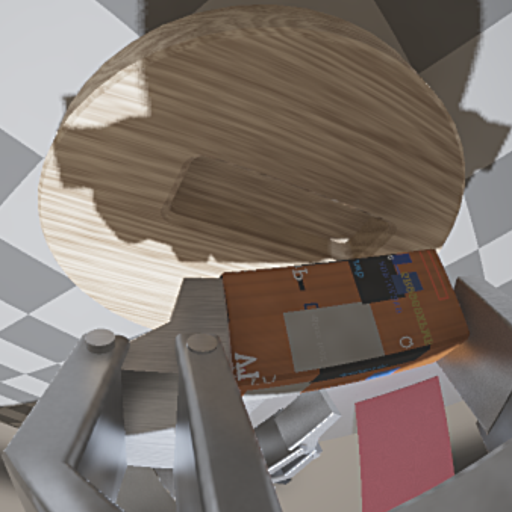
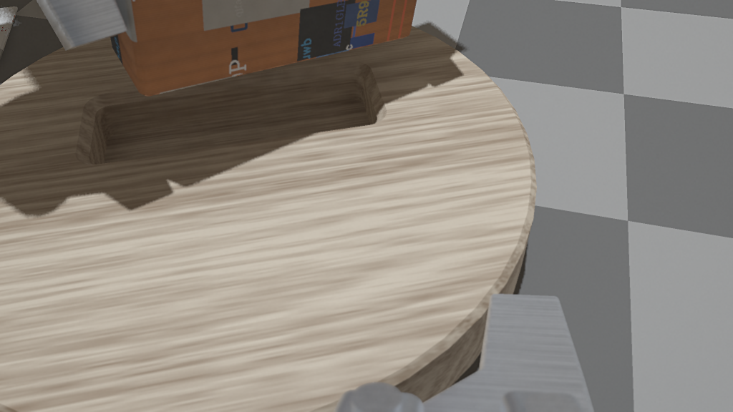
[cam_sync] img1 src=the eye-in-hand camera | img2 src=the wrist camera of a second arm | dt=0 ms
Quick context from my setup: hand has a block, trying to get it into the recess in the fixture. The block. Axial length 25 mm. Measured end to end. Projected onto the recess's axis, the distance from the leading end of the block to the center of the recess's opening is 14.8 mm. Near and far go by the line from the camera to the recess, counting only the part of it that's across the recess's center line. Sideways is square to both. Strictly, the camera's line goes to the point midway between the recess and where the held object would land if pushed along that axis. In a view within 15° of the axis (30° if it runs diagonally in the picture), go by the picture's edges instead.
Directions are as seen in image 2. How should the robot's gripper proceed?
Swing the block's back end 8° to the left, pivoting on its leading end. Twist it 21° clockwise, as seen from its back end. Shift the block 10.2 mm to the left. Then push it straight in.
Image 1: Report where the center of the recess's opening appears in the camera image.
(289, 223)
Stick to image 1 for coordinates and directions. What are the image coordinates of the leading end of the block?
(330, 278)
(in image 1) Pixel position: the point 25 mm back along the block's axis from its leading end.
(356, 373)
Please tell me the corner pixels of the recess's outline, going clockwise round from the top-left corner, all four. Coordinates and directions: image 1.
(195, 158), (393, 229), (351, 269), (165, 217)
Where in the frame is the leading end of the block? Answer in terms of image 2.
(271, 42)
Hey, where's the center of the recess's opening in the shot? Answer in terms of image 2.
(233, 108)
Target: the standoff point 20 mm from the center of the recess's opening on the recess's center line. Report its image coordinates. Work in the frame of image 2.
(216, 26)
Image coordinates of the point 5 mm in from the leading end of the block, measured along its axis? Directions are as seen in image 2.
(271, 20)
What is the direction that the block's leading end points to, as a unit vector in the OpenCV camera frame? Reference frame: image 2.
[-0.13, 0.69, 0.71]
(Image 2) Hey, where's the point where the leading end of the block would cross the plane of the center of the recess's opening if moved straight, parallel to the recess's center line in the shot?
(279, 101)
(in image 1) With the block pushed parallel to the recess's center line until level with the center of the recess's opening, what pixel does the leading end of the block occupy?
(320, 232)
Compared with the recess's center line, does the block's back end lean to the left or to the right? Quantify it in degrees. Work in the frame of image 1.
right, 5°
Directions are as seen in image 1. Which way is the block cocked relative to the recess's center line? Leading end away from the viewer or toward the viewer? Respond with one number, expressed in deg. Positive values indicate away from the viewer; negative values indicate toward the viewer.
-7
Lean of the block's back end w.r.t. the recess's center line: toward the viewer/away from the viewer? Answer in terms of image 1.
away
